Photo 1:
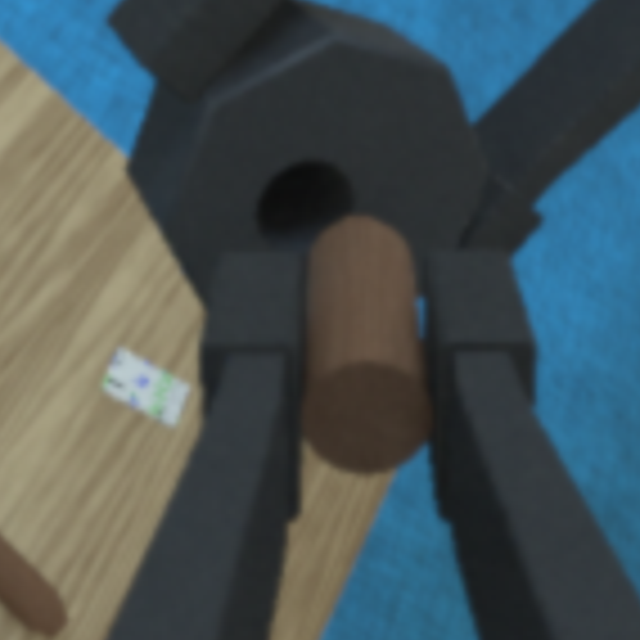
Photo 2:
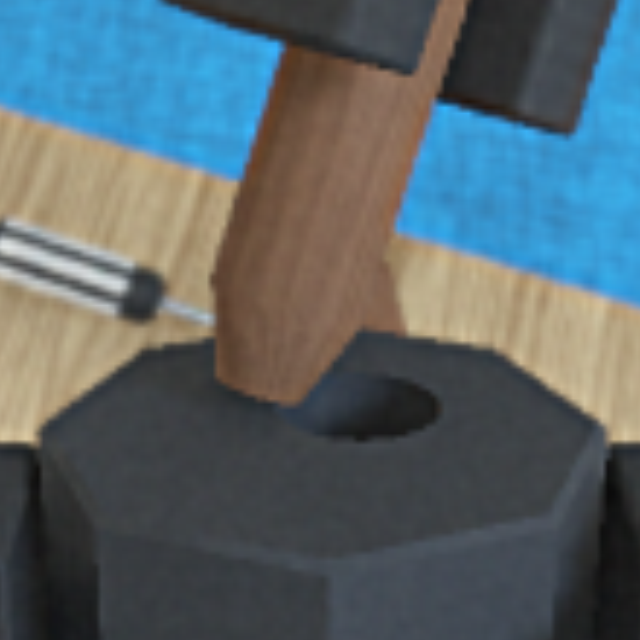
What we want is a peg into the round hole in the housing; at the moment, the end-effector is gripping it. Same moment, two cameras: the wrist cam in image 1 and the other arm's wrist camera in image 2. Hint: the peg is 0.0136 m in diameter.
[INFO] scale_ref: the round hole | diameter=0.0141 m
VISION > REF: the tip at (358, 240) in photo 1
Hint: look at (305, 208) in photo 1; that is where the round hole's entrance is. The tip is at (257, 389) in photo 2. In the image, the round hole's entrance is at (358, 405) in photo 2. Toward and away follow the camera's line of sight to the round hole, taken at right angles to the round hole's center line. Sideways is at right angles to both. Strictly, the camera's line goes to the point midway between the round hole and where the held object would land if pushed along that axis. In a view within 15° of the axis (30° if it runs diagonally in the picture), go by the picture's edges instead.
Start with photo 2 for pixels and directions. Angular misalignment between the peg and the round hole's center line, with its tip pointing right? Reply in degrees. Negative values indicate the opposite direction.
-17
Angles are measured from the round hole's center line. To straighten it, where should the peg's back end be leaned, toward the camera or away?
It should be leaned toward the camera.
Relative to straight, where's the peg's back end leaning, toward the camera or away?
It's leaning away from the camera.
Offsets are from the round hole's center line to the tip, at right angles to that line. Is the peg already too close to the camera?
Yes
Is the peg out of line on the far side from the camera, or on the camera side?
On the camera side, 1.3 mm.
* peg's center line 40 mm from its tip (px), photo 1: (366, 401)
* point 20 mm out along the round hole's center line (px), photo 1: (364, 277)
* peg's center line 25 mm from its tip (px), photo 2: (347, 107)
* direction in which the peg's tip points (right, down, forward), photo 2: [-0.30, 0.95, 0.06]
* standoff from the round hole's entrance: 2.0 mm
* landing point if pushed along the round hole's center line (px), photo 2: (258, 411)
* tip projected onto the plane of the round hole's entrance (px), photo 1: (352, 233)
